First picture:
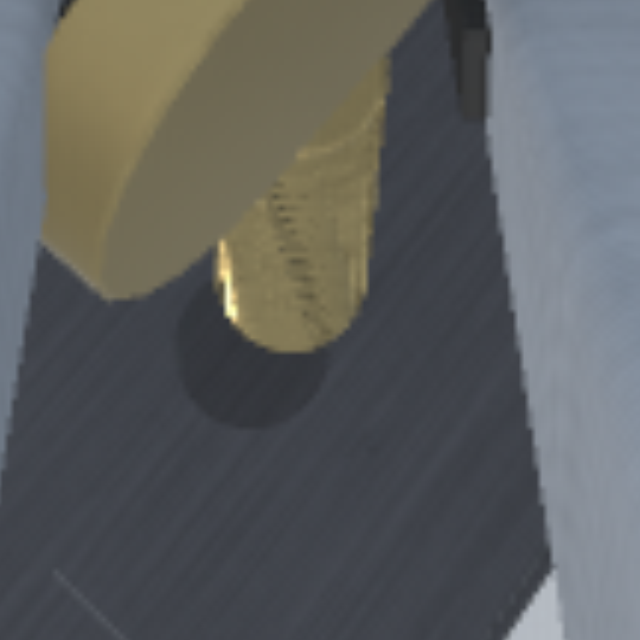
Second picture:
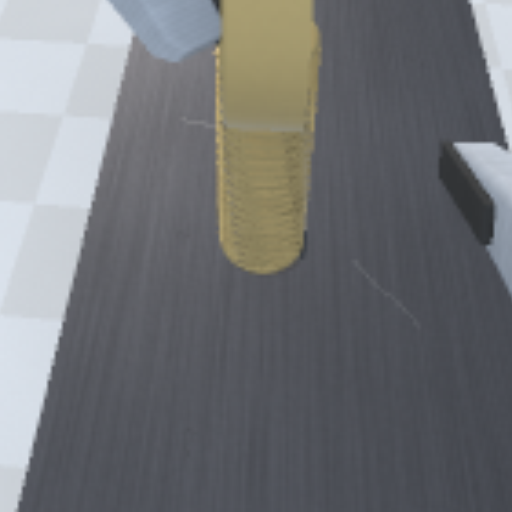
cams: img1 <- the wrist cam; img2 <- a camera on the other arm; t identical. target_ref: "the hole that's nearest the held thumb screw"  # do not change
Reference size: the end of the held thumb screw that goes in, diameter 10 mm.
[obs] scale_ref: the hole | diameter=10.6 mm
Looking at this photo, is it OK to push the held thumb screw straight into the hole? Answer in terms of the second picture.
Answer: No. Tilt the held thumb screw's top 4 deg away from the viewer, pivoting on its tip. Shift the held thumb screw 0.39 cm away from the viewer. Then slide it straight in.

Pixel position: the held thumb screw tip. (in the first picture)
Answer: (291, 278)

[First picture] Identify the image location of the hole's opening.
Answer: (252, 345)

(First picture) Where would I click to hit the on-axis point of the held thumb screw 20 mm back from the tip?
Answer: (295, 160)

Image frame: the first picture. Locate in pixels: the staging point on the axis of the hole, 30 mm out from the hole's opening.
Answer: (226, 198)

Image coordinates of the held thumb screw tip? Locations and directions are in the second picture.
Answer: (261, 237)

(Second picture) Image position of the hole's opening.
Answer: (264, 239)

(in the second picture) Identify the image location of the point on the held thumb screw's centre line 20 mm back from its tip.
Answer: (264, 122)

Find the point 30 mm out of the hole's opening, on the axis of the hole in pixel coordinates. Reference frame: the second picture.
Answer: (272, 54)

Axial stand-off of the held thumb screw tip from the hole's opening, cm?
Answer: 0.54 cm

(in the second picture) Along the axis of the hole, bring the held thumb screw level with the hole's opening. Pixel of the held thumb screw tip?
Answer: (260, 266)

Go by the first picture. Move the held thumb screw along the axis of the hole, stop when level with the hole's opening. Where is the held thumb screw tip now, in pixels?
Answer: (294, 302)

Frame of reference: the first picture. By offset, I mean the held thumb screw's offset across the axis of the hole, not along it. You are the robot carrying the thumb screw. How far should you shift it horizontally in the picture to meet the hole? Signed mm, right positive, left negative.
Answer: -3.2 mm

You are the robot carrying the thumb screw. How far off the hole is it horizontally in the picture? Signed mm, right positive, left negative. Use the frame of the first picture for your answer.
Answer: +3.2 mm
